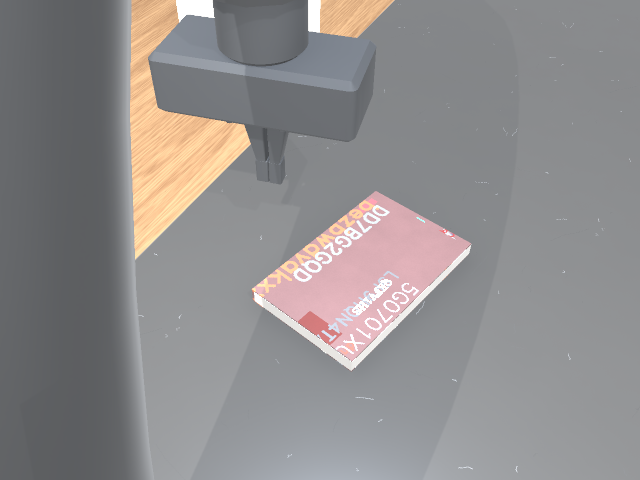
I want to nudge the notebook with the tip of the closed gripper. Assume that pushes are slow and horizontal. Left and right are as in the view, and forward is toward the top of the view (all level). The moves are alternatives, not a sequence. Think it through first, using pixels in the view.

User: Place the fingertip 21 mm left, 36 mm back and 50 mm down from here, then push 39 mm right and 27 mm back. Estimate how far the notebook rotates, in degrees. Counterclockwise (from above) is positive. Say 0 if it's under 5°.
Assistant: Center of mass: (364, 271)
Path: (241, 264) to (296, 293)
Looking along the push, its line passes 46 mm right of the center of mass.
Pushing on the right turns it counterclockwise.
Answer: 17

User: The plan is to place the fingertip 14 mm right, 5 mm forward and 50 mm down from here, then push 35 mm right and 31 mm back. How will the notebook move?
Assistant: Center of mass: (364, 271)
Path: (293, 225) to (340, 255)
Looking along the push, its line passes 1 mm right of the center of mass.
That leaves almost no lever to turn it.
Answer: It slides along with almost no turn.

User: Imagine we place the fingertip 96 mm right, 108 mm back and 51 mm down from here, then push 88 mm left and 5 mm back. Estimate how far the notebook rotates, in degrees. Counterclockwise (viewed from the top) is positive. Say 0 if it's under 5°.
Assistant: Center of mass: (364, 271)
Path: (417, 349) to (278, 355)
Looking along the push, its line passes 69 mm left of the center of mass.
Pushing on the left turns it clockwise.
Answer: -20
